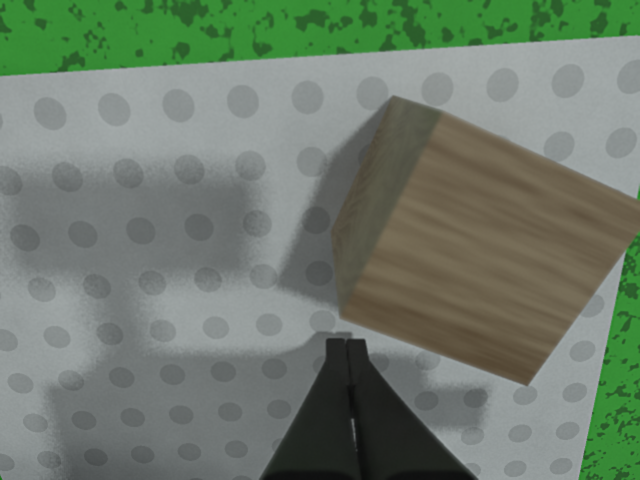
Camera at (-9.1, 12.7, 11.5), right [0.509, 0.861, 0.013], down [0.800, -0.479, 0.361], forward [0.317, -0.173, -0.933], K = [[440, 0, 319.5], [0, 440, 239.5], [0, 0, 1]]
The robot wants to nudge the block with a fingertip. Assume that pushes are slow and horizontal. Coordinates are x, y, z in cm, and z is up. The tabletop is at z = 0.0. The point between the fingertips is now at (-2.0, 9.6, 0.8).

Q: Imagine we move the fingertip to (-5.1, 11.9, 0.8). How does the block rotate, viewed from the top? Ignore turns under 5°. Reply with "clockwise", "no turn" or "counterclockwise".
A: clockwise

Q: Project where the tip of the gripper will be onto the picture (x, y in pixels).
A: (368, 230)

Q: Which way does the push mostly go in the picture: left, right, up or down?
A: up

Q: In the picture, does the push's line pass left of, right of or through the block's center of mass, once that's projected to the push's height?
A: Left of it
